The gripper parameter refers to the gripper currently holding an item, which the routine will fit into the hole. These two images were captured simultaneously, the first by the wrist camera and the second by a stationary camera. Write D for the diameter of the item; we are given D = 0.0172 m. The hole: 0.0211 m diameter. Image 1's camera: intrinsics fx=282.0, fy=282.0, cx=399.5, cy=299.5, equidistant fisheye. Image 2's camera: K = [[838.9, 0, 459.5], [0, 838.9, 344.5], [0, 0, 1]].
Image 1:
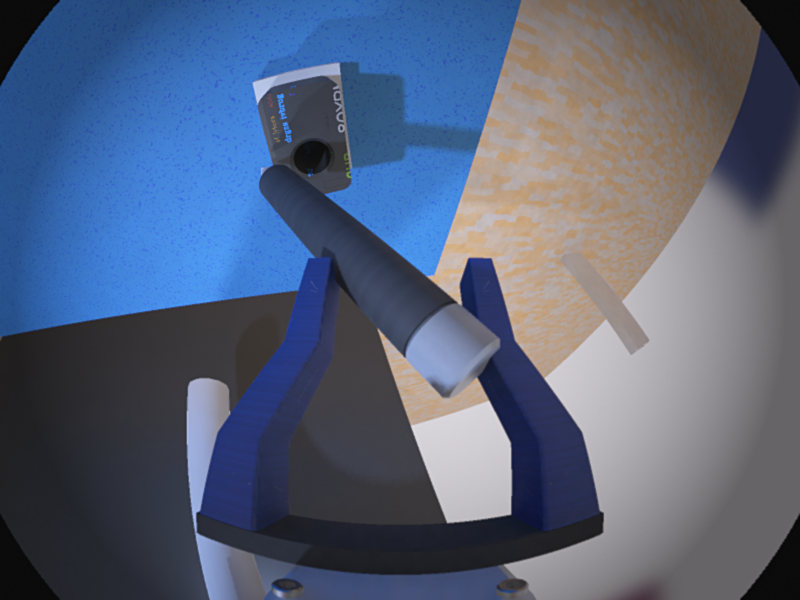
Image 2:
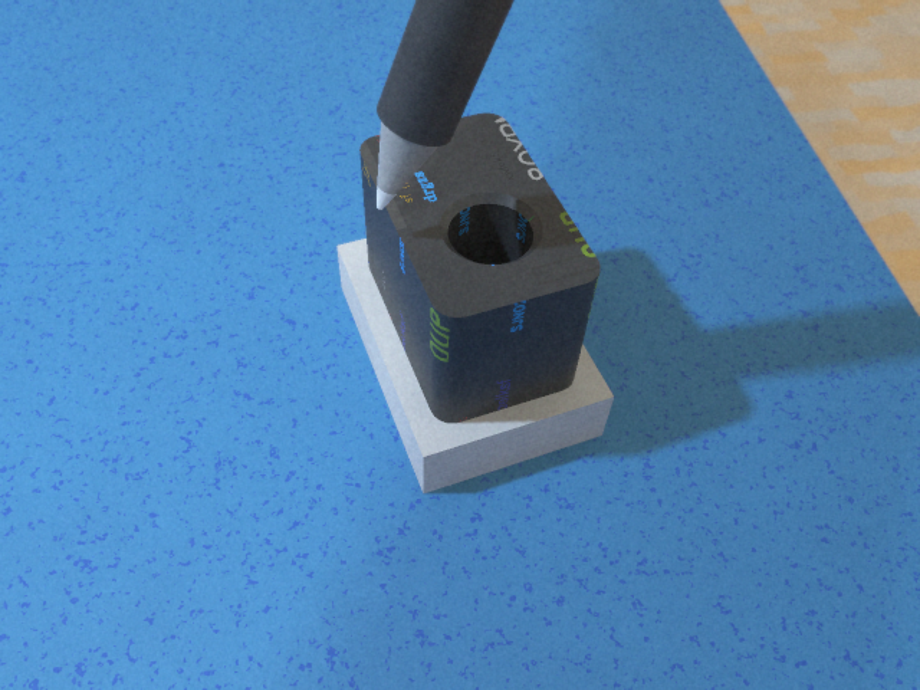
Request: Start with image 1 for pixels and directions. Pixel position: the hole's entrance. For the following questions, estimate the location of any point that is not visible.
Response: (312, 159)

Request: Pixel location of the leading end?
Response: (262, 169)

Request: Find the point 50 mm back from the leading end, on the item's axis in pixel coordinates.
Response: (298, 202)

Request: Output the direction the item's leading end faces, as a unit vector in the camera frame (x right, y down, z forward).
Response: [-0.63, -0.61, 0.48]

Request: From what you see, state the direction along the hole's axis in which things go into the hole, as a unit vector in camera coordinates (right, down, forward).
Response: [-0.31, -0.74, 0.60]

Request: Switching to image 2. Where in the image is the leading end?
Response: (379, 207)

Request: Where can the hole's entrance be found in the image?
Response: (491, 227)

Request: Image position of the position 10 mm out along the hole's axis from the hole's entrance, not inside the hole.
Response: (493, 196)

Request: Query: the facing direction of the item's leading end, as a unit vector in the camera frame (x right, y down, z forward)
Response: [-0.38, 0.66, 0.65]

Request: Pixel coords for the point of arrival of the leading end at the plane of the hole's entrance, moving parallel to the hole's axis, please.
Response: (381, 236)

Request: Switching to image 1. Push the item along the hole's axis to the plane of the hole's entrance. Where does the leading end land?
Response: (264, 162)

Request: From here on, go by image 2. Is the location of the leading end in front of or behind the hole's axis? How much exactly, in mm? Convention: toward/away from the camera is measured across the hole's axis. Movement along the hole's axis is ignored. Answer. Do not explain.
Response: in front, 3.9 mm

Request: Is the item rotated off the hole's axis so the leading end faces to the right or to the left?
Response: left

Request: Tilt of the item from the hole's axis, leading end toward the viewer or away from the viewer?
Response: toward

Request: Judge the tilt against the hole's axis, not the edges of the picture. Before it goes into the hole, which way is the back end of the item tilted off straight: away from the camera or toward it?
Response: The back end is tilted 7° away from the camera.
